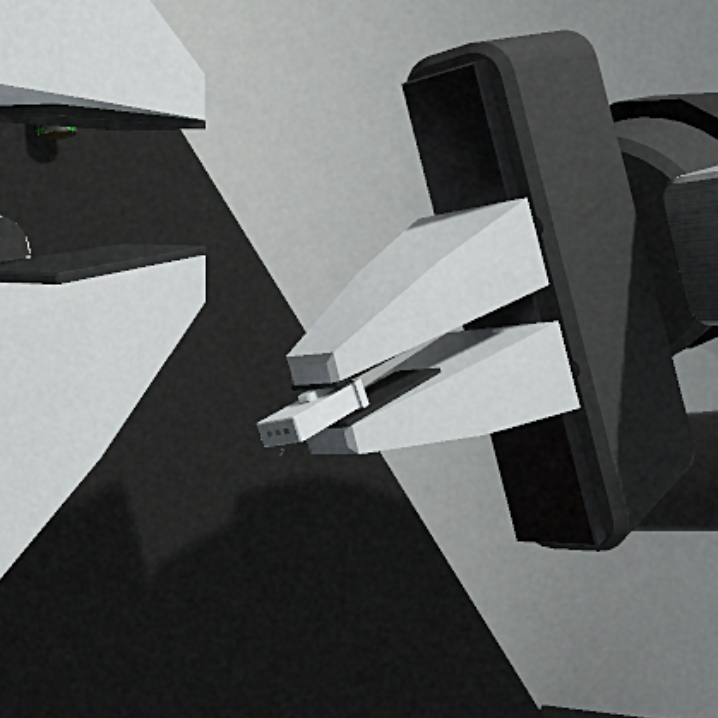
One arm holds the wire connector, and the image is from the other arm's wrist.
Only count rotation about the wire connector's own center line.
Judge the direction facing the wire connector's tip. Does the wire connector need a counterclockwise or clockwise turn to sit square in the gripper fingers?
clockwise

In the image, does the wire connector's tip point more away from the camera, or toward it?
toward
